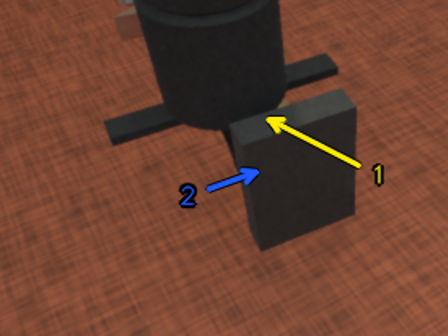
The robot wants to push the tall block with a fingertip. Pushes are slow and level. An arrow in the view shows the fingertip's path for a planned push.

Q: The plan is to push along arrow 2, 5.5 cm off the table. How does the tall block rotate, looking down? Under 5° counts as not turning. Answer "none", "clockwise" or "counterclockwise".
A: none
